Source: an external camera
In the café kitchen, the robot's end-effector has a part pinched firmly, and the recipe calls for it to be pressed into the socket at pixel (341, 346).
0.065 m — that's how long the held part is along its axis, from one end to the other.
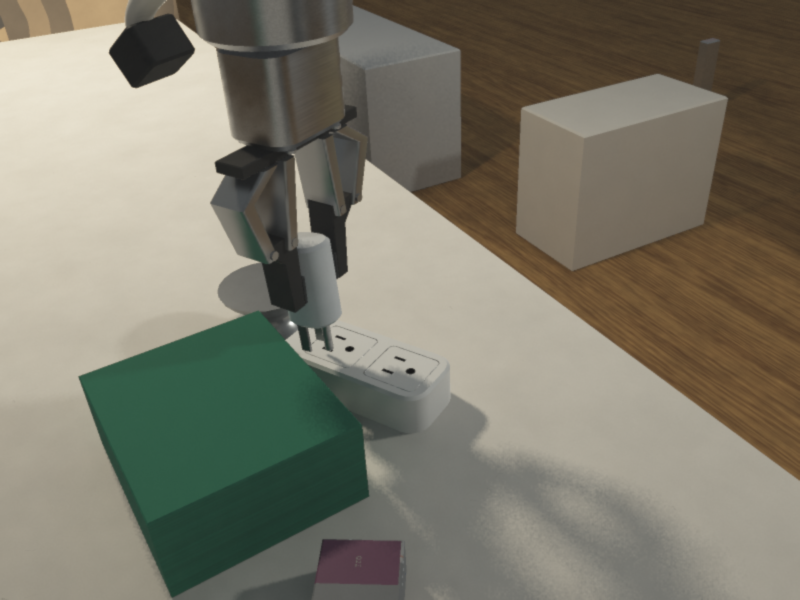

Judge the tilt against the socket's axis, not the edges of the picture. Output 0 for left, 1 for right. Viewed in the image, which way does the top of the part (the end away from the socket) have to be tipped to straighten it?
1
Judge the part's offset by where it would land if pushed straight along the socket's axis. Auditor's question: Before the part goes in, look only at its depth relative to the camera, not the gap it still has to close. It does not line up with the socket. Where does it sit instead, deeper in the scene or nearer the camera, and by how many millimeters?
Nearer the camera, 9.8 mm
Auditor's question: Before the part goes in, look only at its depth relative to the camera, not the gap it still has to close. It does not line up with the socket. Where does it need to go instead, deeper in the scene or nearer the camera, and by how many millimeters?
Deeper in the scene, 9.8 mm
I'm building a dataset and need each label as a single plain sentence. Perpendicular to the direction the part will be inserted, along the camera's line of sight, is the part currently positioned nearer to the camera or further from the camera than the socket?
It is positioned nearer to the camera.
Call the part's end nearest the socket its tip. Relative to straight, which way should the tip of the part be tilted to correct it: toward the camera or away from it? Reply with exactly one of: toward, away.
away
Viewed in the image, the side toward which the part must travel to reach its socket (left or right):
Right
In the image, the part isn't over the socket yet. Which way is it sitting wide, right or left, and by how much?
Left, 11.2 mm
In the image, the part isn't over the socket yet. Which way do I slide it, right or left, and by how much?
Right, 11.2 mm
